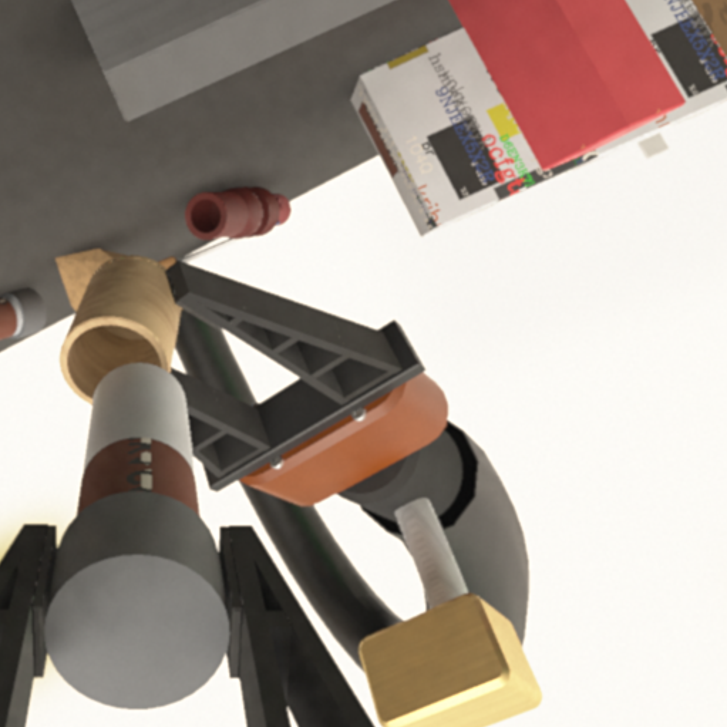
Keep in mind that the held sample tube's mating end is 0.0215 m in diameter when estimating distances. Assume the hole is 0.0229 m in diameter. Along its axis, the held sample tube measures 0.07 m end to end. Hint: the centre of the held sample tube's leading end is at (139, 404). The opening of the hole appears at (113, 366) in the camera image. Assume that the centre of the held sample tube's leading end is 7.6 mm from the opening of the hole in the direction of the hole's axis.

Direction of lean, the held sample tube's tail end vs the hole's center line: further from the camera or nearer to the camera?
nearer
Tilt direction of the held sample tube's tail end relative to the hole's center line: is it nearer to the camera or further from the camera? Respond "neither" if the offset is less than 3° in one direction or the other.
nearer
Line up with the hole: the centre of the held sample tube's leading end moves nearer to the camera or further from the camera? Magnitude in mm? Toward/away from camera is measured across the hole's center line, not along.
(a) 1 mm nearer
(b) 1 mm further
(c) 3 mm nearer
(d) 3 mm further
c
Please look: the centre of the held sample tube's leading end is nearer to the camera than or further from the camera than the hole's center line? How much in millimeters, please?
further, 3 mm
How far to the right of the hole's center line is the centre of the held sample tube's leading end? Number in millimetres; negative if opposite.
8
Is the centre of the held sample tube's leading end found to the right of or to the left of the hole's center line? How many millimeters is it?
right, 8 mm
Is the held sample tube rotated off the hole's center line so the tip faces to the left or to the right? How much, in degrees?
left, 5°
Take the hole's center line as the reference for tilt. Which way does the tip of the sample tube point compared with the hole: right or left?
Left
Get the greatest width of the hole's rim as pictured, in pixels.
96 px
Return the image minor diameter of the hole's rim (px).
79 px
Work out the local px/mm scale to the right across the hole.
4.2
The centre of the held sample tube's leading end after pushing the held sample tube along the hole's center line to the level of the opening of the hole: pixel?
(143, 385)
